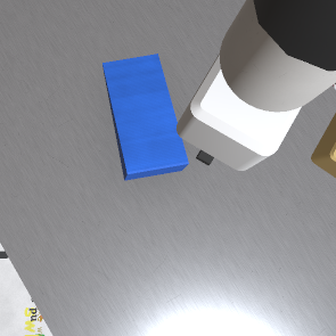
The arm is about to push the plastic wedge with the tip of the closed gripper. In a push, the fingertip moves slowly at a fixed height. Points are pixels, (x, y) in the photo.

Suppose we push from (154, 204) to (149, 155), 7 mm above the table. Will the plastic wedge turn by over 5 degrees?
No
